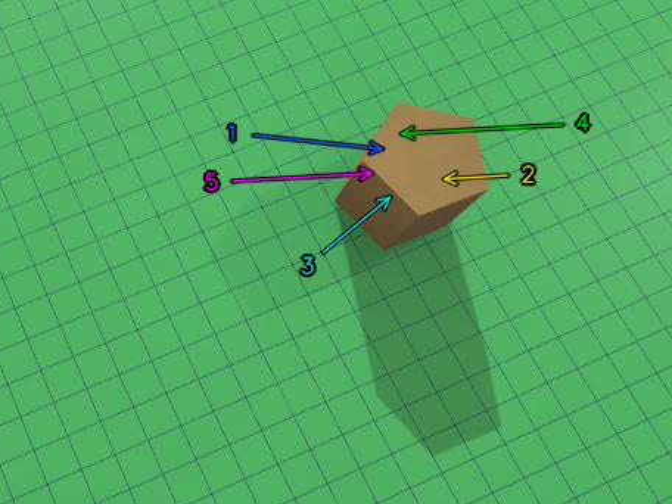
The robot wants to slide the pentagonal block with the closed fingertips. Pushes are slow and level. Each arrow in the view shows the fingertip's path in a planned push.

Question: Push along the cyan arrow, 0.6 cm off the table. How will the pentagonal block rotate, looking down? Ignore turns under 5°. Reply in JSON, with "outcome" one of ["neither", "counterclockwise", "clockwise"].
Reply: {"outcome": "neither"}
